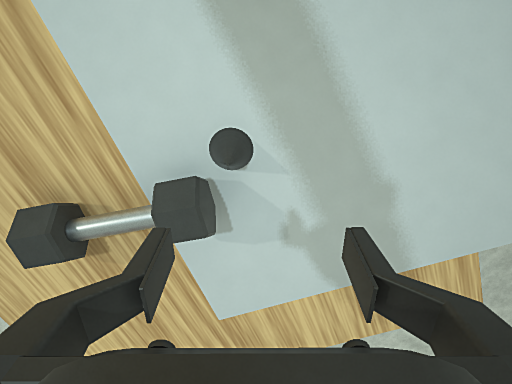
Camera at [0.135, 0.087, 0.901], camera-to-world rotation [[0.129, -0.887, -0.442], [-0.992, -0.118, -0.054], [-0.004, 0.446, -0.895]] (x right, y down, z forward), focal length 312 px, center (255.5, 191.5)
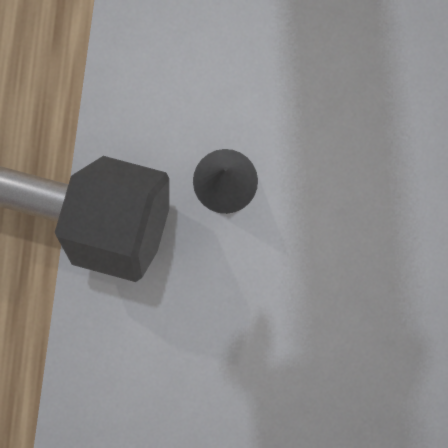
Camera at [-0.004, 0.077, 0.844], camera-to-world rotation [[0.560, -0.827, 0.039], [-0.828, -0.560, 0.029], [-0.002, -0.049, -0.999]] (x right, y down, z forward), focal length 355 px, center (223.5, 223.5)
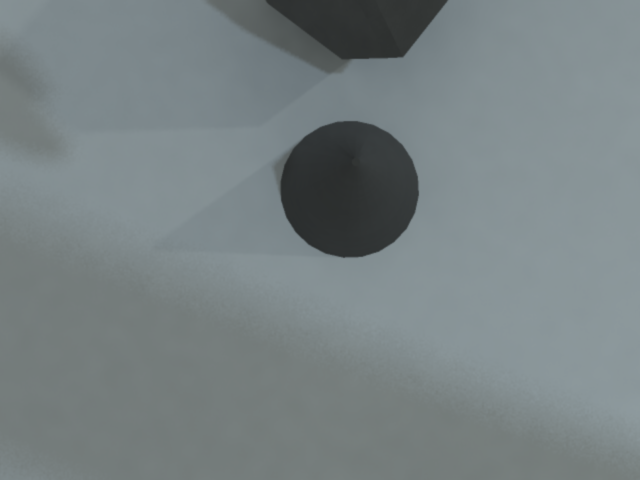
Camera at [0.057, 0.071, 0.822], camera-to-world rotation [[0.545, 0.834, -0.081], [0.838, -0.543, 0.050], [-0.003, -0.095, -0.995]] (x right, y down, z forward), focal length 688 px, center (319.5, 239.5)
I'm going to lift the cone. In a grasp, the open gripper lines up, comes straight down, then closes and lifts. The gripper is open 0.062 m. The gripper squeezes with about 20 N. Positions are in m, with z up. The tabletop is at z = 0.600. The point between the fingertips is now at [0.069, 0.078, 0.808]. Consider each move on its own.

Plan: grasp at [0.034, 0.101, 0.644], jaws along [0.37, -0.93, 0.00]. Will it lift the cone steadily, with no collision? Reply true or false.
false

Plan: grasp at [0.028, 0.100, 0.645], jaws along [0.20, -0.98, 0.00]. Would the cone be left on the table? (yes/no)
yes
